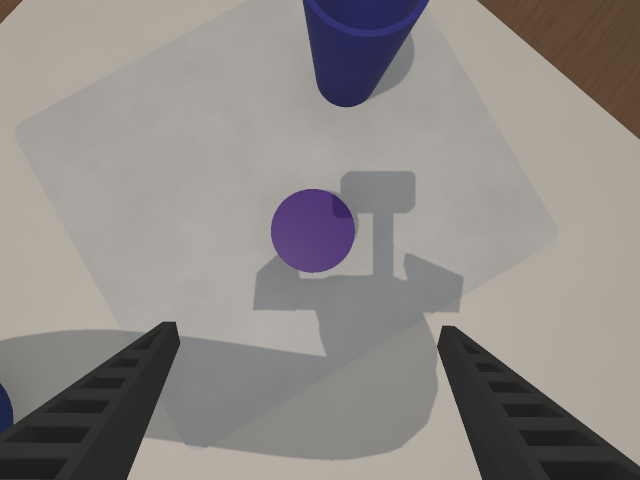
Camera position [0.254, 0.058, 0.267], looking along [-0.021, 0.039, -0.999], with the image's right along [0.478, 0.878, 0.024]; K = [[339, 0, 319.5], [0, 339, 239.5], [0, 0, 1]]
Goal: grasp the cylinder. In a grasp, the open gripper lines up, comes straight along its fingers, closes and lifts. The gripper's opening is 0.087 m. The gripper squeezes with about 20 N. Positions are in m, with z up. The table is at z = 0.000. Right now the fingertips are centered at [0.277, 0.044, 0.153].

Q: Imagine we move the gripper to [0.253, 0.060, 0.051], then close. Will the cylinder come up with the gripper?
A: Yes.
